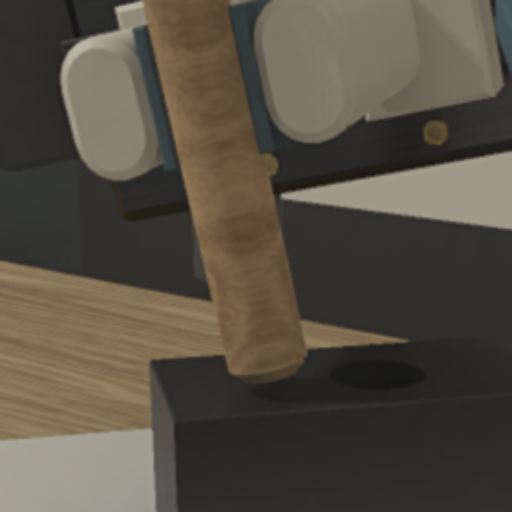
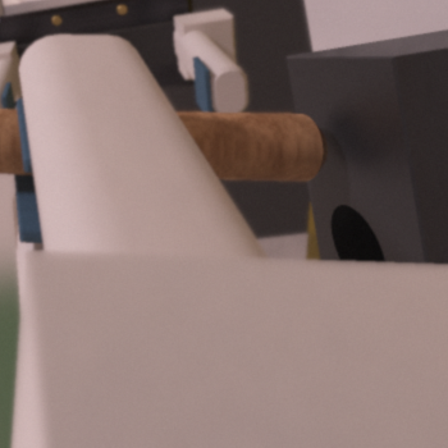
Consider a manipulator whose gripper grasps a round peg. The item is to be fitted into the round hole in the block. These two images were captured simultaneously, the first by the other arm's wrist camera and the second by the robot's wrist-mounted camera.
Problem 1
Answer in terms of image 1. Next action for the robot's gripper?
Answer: Tilt the round peg's back end 12° right and 3° to the near side, pivoting on its tip. Move the round peg 15.8 mm right and 7.5 mm to the far side. Then slide it straight in.
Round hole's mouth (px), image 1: [377, 374]
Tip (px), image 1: [271, 374]
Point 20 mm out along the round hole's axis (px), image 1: [378, 244]
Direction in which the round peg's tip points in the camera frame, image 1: [0.21, 0.93, 0.29]
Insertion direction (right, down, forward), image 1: [0.01, 0.94, 0.34]
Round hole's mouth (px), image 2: [356, 249]
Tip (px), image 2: [313, 147]
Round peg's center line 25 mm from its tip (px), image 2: [166, 144]
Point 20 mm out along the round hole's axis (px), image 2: [230, 262]
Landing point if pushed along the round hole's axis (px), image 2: [327, 145]
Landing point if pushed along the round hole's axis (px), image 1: [271, 390]
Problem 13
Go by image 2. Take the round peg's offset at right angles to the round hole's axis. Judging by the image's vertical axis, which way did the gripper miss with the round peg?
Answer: Up
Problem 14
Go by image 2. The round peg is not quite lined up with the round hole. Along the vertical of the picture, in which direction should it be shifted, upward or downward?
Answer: Downward
